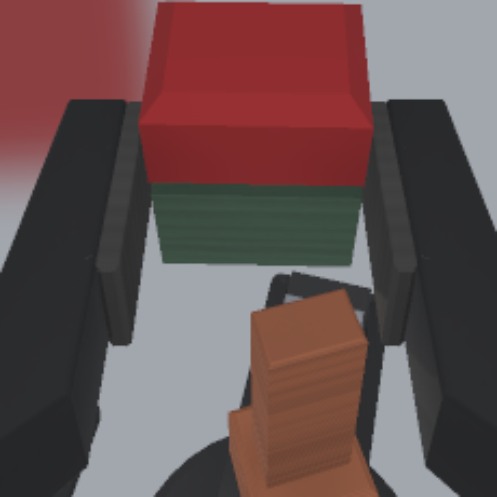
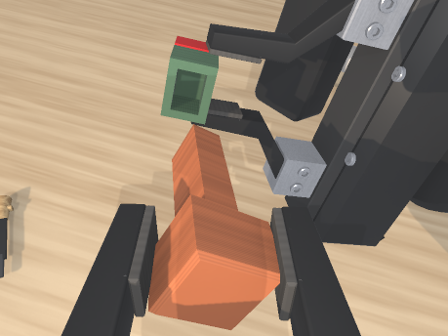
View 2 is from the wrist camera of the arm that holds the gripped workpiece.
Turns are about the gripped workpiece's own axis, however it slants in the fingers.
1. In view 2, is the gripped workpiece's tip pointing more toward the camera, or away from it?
away
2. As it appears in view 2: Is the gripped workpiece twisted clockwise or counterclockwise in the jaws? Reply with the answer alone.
clockwise
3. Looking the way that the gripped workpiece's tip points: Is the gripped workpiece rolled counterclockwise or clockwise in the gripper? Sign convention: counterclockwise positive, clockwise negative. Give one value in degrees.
-30.0
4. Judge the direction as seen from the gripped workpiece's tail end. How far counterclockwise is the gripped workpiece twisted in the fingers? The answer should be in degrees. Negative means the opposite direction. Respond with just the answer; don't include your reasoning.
-30.0
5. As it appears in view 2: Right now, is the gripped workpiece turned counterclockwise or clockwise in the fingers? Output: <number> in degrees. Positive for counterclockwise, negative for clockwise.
-30.0
